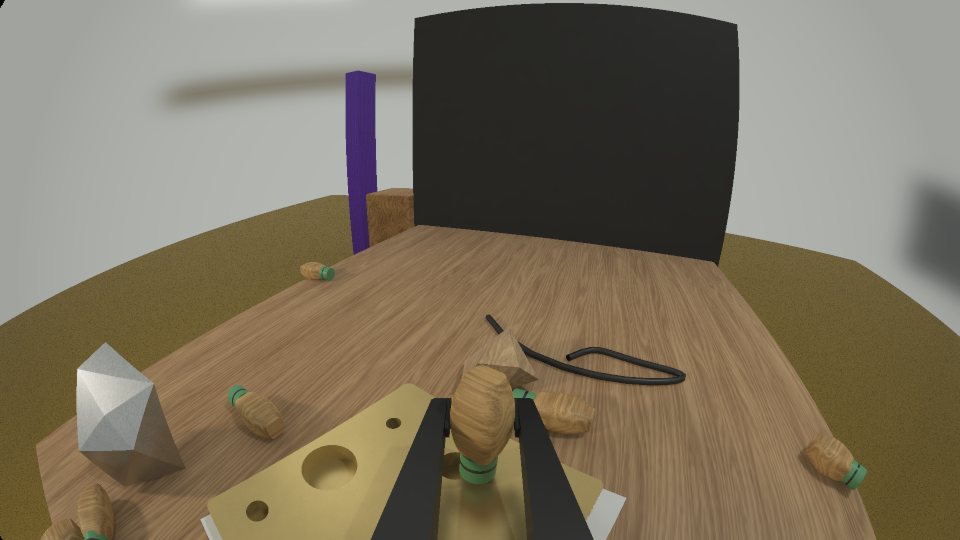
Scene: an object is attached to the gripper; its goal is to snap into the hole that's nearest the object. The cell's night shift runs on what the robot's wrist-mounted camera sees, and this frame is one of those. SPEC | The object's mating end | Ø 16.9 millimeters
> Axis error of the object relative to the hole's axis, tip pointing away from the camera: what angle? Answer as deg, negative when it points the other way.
-6
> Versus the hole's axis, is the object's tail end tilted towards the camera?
no
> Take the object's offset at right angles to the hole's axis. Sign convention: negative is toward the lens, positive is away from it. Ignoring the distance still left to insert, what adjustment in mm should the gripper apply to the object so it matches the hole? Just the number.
5.8
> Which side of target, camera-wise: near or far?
Near.
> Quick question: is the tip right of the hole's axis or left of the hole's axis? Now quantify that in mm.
10.5 mm right
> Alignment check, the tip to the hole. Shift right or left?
left
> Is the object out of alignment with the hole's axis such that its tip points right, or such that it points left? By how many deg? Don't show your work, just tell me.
3° left
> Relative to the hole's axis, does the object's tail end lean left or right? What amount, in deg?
3° right
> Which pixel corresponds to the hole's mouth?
(455, 465)
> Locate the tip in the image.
(477, 471)
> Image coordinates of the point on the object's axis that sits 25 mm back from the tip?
(481, 433)
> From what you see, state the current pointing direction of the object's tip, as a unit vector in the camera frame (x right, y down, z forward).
[-0.06, 0.96, 0.26]
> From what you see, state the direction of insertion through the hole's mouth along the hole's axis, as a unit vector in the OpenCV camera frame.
[-0.02, 0.93, 0.36]
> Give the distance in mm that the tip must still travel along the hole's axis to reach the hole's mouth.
2.8 mm
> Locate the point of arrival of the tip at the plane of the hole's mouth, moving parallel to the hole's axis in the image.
(477, 474)
